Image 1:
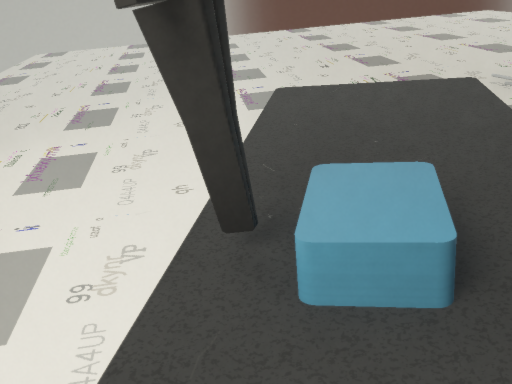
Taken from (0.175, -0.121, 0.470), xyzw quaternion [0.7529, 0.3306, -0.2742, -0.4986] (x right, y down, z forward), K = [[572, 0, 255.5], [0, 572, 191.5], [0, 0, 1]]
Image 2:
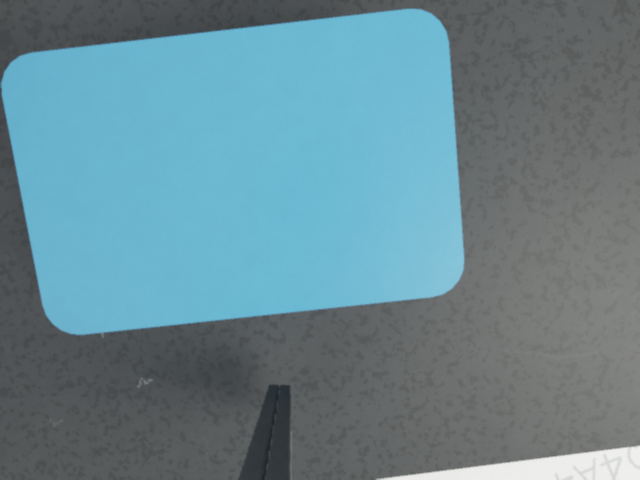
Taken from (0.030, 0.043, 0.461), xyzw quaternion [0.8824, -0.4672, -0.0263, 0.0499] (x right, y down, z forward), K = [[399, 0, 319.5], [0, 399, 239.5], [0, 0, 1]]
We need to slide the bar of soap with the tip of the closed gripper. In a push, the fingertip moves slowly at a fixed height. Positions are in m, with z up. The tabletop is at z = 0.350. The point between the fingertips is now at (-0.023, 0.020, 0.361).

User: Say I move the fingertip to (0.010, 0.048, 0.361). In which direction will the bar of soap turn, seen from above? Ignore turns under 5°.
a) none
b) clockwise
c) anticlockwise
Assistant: a

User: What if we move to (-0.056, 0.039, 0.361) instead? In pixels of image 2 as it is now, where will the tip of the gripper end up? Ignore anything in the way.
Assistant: (156, 466)

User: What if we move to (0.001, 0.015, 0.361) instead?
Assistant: (347, 347)

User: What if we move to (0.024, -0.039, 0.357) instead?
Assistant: (555, 380)
